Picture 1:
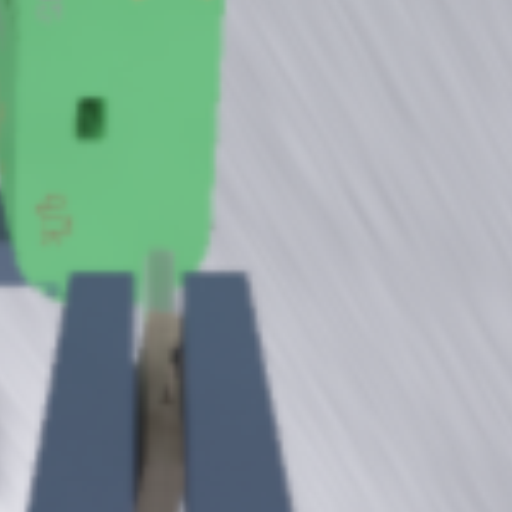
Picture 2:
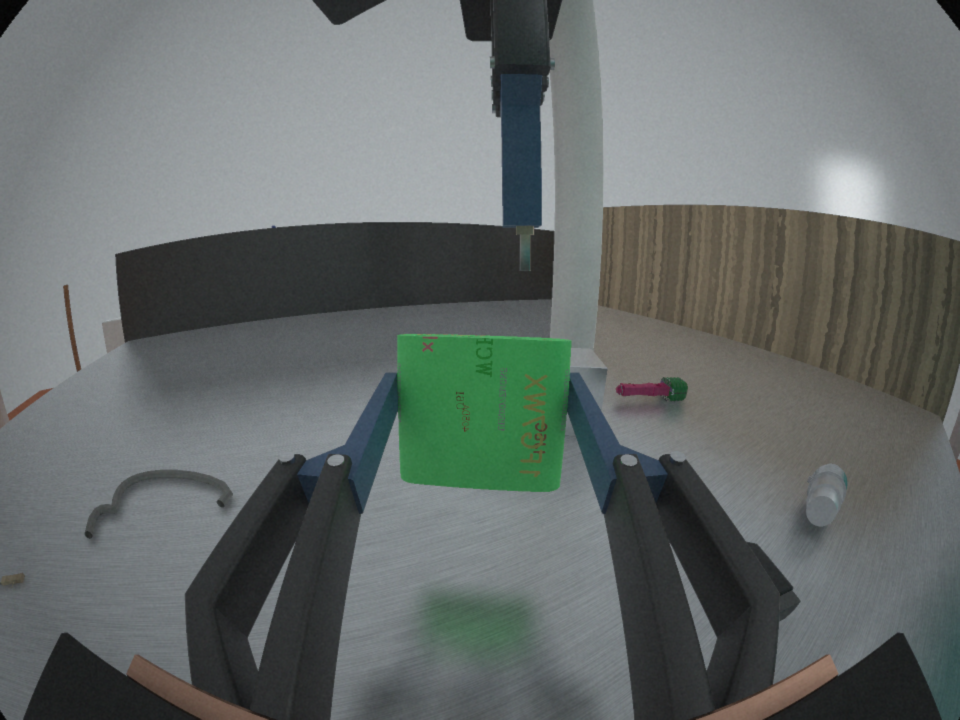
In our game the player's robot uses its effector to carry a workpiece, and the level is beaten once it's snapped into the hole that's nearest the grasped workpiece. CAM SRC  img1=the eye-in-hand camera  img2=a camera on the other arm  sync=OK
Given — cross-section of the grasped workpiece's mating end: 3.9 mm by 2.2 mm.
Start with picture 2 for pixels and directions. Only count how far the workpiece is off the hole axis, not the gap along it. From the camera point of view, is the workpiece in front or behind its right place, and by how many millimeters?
Behind, 2.0 mm
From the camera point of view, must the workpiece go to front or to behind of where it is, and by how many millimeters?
To front, 2.0 mm
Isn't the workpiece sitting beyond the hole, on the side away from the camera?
Yes
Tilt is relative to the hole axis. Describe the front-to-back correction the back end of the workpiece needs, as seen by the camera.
Leaning away from the camera
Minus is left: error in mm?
2.5 mm
